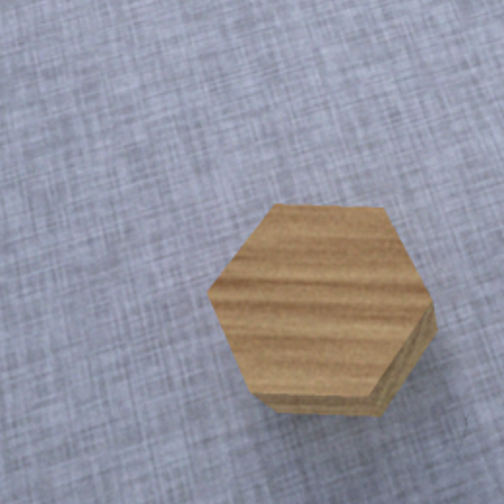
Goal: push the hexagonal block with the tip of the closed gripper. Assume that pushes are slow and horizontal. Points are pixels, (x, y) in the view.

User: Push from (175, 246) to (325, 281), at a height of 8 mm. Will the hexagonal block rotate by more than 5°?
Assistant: Yes.
